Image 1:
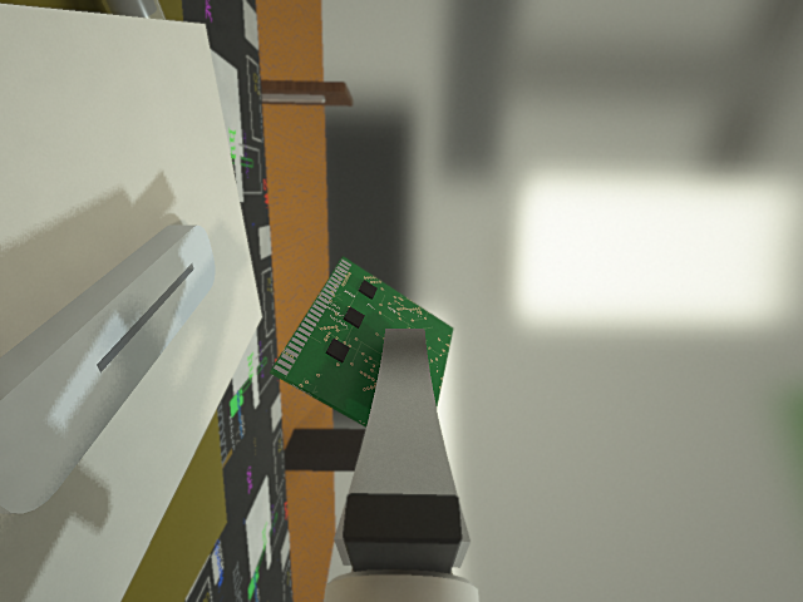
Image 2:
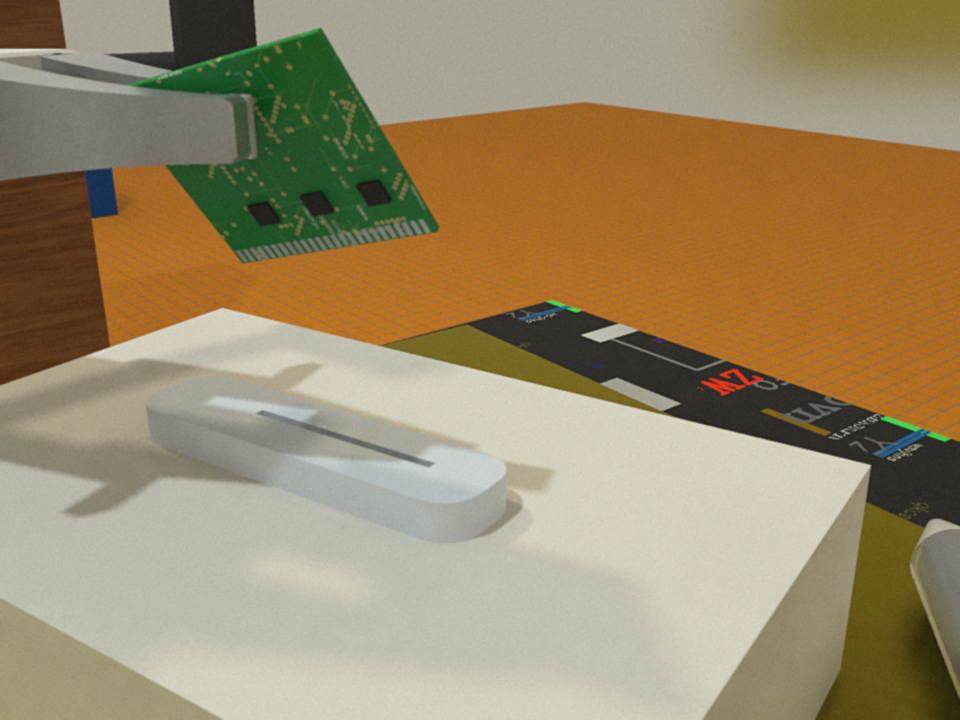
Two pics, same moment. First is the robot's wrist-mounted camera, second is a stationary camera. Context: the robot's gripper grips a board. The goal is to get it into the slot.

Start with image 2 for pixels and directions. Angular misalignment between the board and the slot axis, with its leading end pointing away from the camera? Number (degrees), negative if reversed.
+20

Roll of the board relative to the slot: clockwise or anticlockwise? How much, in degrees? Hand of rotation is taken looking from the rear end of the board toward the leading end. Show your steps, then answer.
Across its leading end, its midline runs from (246, 261) to (436, 230)
Matched to the slot, that would run from (257, 245) to (426, 248)
So it's rolled about 12° anticlockwise
So: anticlockwise, 12°

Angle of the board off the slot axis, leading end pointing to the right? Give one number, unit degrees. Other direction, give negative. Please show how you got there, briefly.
Leading end at (336, 246)
30 mm back along its center line: (258, 135)
If it were straight, that would be at (327, 102)
The difference has a component of 70.0 px to the left
At about 5.11 px/mm, that's 70.0 / 5.11 = 13.7 mm
Its rear end leans asin(13.7 / 30) = 27° that way, so its leading end points to the right
So: +27

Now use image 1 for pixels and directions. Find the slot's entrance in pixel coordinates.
(154, 307)

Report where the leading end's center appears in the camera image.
(311, 305)

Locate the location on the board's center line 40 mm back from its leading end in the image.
(422, 373)

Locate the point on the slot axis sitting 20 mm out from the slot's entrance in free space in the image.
(224, 308)

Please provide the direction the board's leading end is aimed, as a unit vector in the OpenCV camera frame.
[-0.83, -0.53, -0.18]

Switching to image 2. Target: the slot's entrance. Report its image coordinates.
(340, 436)

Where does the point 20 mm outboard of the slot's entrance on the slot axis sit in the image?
(335, 355)

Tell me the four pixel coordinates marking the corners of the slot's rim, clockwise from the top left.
(254, 413), (262, 409), (435, 463), (428, 467)

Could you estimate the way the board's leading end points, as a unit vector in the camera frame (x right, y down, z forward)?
[0.41, 0.65, 0.64]

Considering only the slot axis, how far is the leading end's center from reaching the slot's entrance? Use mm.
44.9 mm

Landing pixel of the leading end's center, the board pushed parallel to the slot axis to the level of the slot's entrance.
(347, 437)

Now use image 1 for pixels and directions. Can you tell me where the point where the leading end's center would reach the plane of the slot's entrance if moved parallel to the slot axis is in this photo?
(156, 303)
